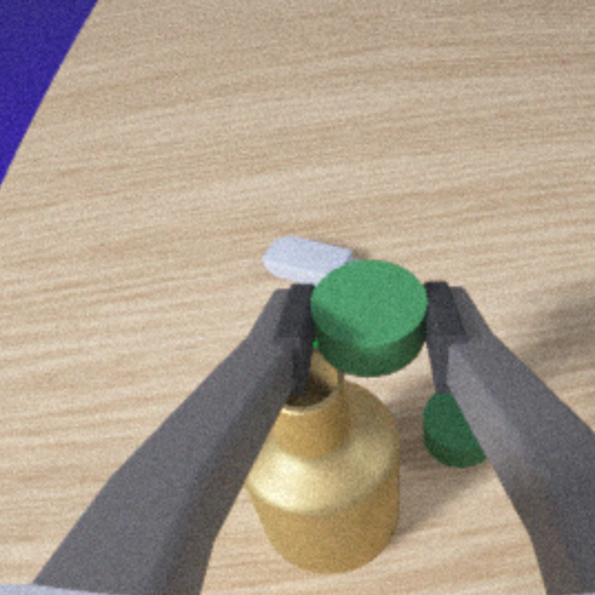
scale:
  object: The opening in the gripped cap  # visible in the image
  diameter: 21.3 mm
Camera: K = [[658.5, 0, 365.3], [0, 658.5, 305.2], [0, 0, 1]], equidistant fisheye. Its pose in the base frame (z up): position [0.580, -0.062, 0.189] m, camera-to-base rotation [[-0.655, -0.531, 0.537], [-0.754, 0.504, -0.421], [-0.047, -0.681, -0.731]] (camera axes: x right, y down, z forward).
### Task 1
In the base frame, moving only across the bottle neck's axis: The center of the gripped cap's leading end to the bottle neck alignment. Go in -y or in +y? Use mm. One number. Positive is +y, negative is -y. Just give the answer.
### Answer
18.4

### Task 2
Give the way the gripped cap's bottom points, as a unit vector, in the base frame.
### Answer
[0.02, -0.01, -1.00]

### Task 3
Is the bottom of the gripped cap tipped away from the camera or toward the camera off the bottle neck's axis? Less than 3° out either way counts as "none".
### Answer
none

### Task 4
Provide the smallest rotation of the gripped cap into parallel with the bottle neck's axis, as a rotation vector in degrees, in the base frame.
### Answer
[1, 1, 0]

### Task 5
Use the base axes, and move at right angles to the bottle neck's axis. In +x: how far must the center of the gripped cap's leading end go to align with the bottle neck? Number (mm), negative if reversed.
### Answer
2.6

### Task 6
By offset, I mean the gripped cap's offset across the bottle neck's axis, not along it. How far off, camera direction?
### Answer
8.1 mm too far from the camera.
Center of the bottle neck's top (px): (302, 378)
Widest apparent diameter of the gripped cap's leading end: 110 px
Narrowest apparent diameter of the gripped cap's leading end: 85 px
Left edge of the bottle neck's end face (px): (261, 383)
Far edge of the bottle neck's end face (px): (300, 346)
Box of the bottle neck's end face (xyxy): [261, 345, 345, 413]
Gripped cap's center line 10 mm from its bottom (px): (368, 305)
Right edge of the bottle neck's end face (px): (344, 373)
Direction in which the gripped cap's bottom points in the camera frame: [0.04, 0.66, 0.75]
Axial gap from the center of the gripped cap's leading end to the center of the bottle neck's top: 3.1 mm
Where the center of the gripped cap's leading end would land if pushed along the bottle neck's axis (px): (371, 342)
